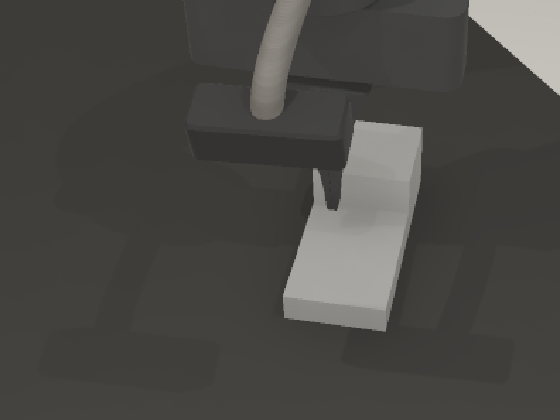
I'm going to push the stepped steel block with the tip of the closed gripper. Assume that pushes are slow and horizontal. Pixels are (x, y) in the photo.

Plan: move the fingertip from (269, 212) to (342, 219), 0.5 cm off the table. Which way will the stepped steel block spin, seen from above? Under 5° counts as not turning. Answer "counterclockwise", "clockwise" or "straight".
straight
